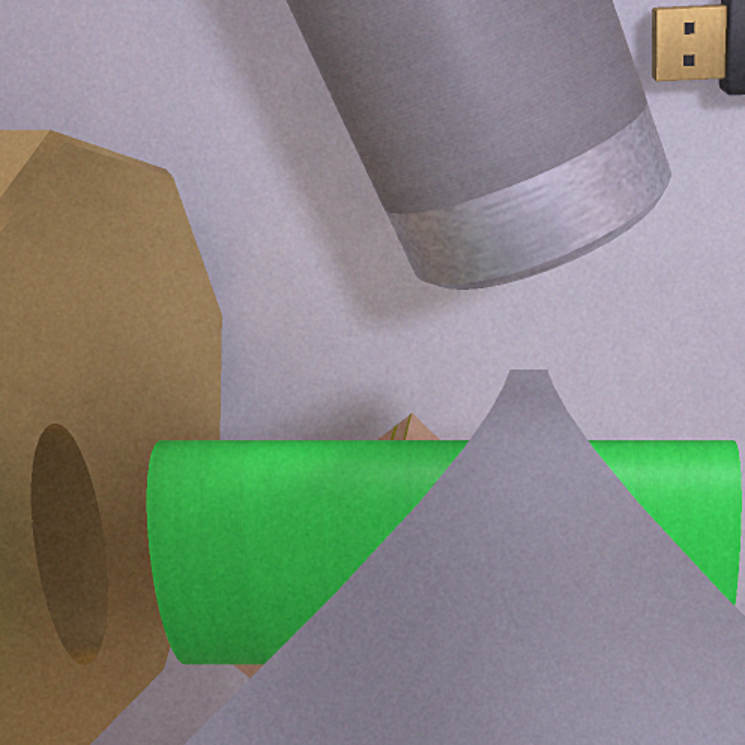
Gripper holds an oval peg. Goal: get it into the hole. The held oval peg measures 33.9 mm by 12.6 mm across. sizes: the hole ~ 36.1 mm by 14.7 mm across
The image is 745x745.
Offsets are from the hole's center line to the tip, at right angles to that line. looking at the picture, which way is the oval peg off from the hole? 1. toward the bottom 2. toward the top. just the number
1
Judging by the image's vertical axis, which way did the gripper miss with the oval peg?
Down
